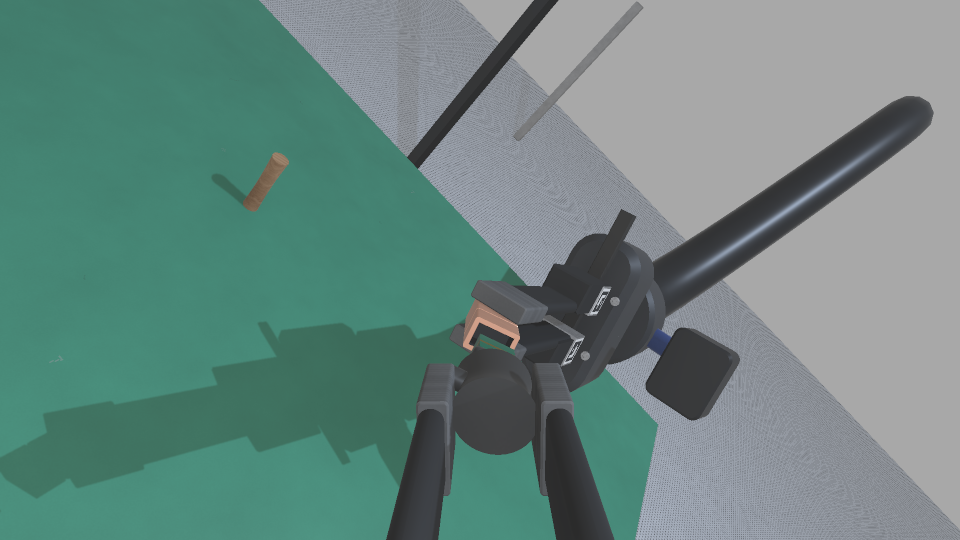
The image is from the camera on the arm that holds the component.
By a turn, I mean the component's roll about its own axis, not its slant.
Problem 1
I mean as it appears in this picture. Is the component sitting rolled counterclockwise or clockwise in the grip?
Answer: Clockwise
